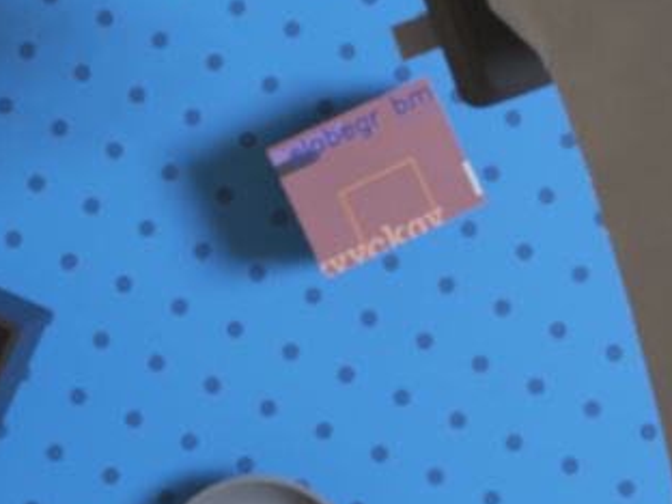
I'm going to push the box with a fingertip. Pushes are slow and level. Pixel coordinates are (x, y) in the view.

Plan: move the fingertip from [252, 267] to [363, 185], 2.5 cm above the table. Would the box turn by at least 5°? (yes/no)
no
